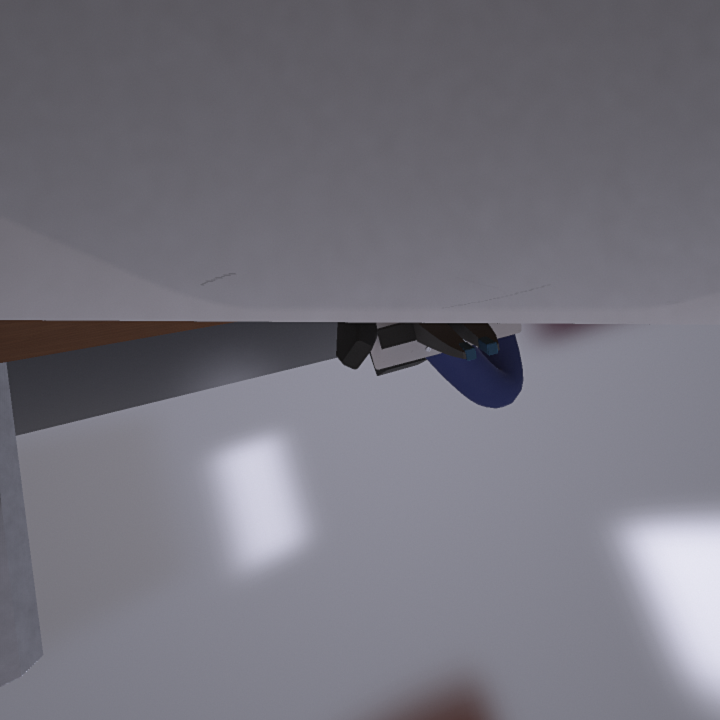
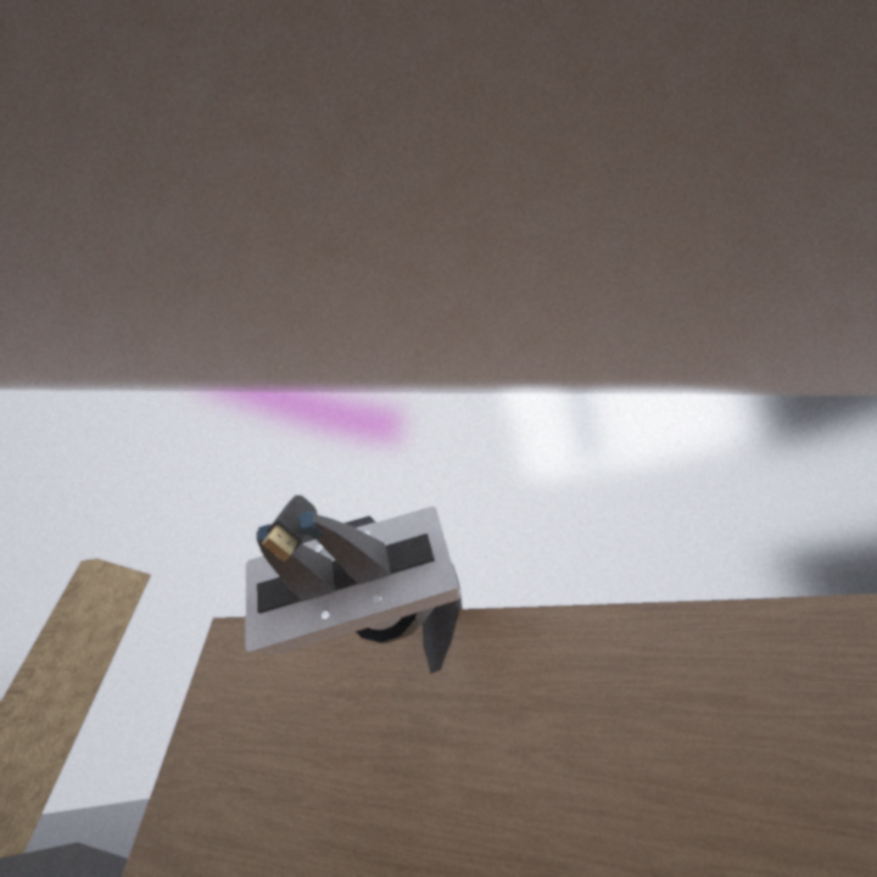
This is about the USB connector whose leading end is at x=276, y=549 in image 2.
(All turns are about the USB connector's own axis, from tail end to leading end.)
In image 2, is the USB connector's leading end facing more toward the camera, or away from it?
Toward

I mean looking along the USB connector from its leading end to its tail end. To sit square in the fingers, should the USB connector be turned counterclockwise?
No

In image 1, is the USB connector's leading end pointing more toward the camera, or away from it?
Away

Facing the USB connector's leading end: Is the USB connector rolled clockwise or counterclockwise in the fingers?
Counterclockwise

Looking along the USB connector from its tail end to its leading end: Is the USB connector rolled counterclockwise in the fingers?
No

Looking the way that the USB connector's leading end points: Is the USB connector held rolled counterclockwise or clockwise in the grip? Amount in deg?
Clockwise, 29.5°
